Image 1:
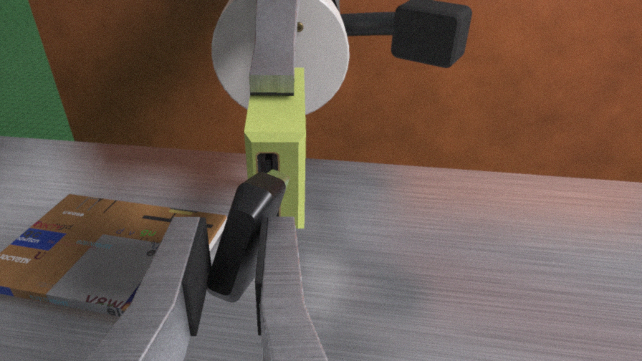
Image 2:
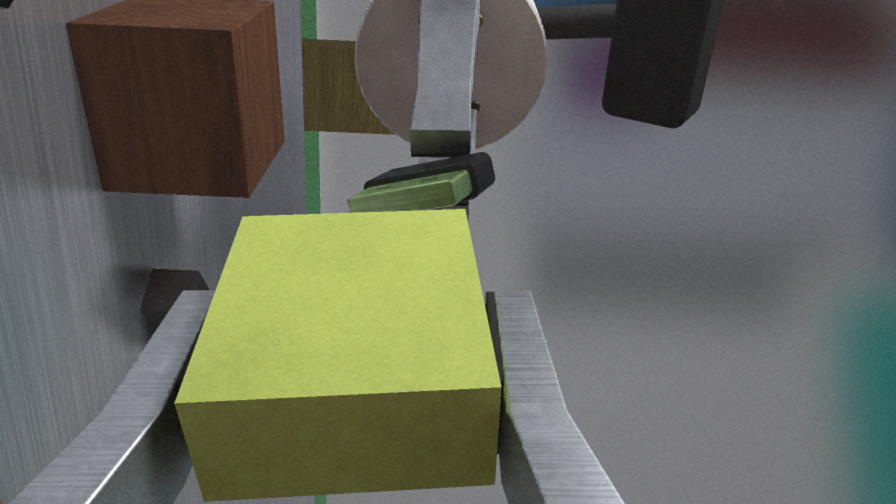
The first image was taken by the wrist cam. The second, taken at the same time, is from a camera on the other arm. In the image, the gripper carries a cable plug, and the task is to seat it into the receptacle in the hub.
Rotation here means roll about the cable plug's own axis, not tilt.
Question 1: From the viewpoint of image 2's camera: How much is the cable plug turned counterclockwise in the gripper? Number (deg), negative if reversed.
19

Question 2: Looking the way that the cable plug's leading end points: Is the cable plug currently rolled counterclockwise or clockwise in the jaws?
Clockwise
